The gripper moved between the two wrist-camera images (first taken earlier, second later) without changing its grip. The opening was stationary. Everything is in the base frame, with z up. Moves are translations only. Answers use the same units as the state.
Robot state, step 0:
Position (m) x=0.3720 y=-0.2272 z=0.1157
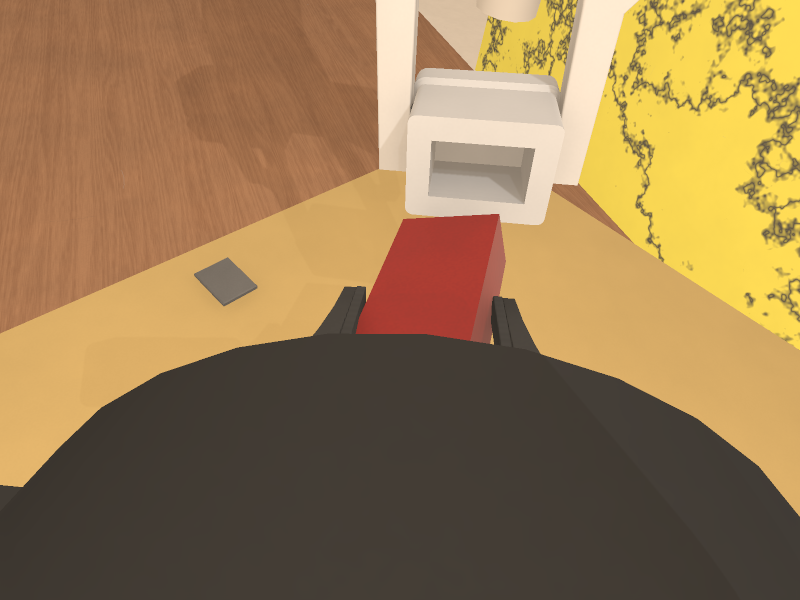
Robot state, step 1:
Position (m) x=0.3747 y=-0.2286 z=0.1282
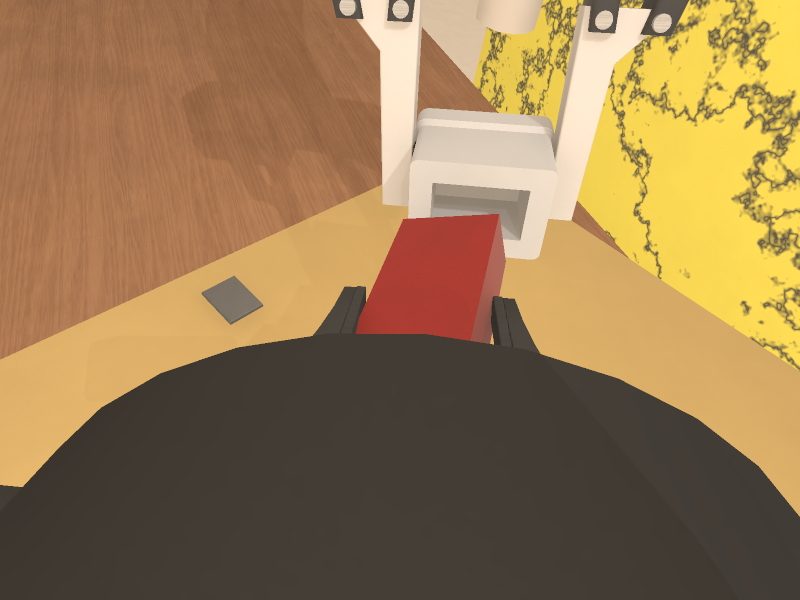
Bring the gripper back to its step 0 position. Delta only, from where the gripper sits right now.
x=-0.0027 y=0.0014 z=-0.0125
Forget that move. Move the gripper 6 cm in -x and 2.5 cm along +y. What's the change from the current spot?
x=-0.0600 y=0.0250 z=0.0000
